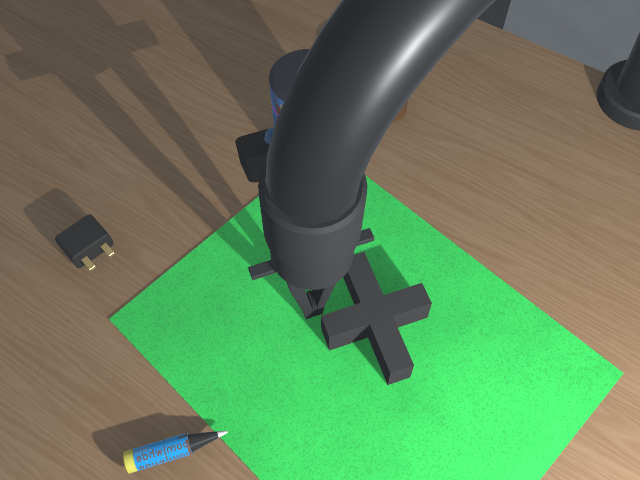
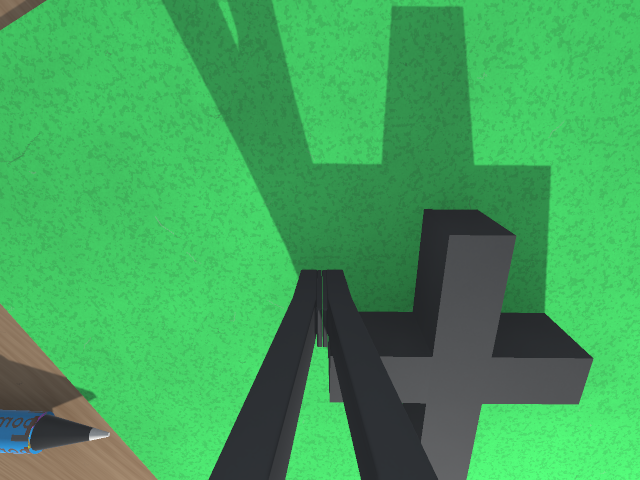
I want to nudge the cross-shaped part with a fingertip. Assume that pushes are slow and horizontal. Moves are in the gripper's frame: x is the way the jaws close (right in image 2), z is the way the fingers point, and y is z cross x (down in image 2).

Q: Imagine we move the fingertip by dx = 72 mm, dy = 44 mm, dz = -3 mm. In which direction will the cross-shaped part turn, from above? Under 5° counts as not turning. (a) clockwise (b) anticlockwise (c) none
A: c
